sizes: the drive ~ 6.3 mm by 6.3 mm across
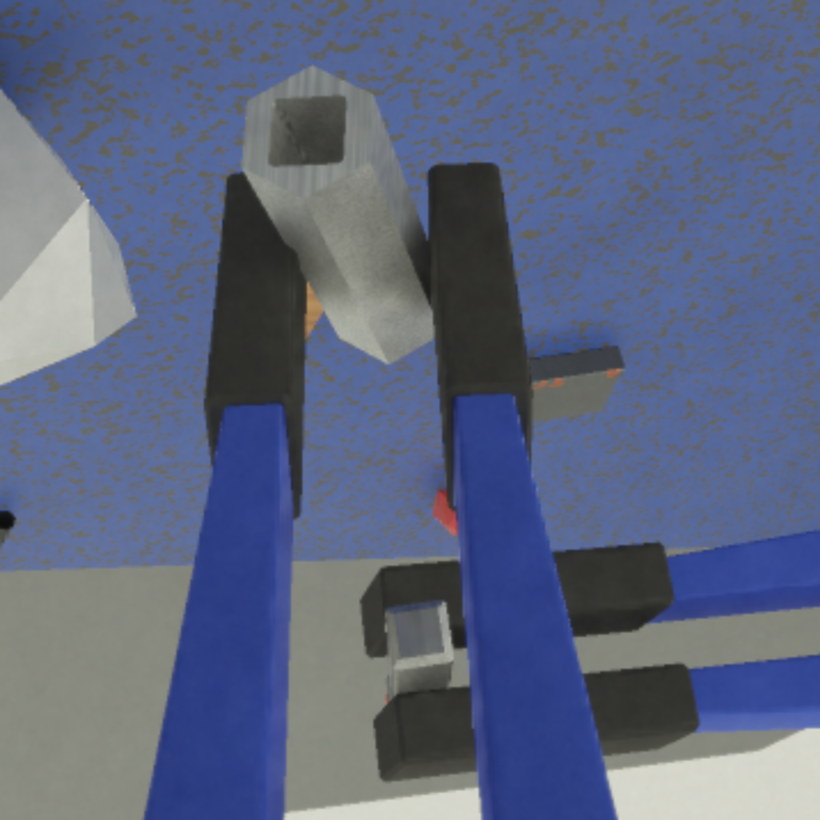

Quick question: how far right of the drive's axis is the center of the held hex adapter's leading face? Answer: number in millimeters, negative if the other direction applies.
-2.4
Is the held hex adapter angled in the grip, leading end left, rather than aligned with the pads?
No
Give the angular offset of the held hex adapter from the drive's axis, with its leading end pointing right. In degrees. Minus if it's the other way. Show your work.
Leading end at x=391, y=309
30 mm back along its center line: x=337, y=195
If it were straight, that would be at x=387, y=191
The difference has a component of 50.0 px left
At about 10.57 px/mm, that's 50.0 / 10.57 = 4.7 mm
Its back end leans asin(4.7 / 30) = 9° that way, so its leading end points right
So: 9
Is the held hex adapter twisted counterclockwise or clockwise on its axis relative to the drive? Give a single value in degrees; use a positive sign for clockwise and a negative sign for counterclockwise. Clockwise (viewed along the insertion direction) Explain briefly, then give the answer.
Across its leading end, its midline runs from x=341, y=310 to x=442, y=307
Matched to the drive, that would run from x=341, y=319 to x=441, y=299
So it's rolled about 10° clockwise
So: 10
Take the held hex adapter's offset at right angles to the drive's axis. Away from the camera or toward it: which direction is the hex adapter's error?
Away from the camera.
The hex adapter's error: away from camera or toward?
Away from the camera.
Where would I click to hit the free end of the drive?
x=419, y=632
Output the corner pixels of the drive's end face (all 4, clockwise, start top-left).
x=390, y=610, x=440, y=603, x=448, y=655, x=397, y=663
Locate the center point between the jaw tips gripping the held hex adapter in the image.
x=366, y=225
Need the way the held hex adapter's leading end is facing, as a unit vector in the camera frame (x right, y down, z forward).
[0.15, 0.45, 0.88]
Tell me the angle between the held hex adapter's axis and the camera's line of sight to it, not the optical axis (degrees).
23
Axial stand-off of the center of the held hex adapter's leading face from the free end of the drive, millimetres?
Unclear when looking along the axis: roughly 0 to 18 mm. A side view would help.
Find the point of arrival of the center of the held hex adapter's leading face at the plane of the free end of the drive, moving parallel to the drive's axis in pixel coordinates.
x=391, y=316
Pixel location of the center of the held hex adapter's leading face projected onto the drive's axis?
x=419, y=628
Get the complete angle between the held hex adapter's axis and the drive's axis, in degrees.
9
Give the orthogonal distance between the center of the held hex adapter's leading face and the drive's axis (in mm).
34.8
